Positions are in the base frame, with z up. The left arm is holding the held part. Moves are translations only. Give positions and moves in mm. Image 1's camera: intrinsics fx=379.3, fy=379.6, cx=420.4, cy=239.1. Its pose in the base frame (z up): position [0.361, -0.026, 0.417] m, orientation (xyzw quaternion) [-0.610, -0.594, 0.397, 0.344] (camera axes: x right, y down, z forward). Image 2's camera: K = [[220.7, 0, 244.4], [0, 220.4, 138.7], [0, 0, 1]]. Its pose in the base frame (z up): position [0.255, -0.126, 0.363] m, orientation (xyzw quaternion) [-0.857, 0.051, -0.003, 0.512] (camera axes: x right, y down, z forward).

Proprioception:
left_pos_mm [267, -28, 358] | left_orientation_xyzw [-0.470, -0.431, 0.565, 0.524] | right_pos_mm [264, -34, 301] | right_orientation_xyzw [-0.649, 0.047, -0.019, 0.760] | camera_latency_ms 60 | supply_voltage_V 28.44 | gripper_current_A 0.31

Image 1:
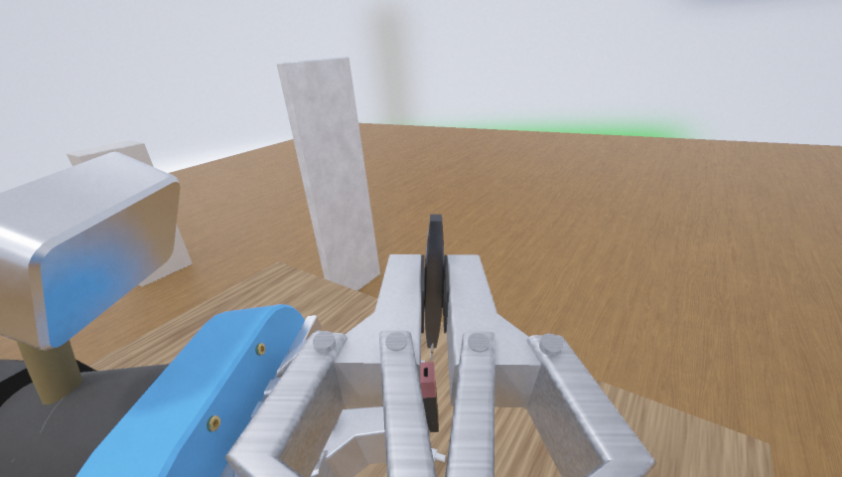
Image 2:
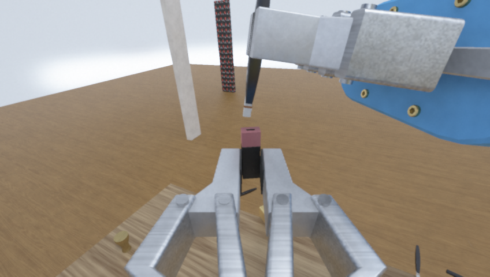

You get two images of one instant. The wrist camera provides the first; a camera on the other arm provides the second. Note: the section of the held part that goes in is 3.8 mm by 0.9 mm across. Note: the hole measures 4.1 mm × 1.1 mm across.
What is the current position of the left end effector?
[267, -28, 358]

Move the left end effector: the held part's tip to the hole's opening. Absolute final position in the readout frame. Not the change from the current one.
[268, -30, 352]

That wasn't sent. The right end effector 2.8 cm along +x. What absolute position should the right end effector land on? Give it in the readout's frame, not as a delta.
[292, -34, 301]
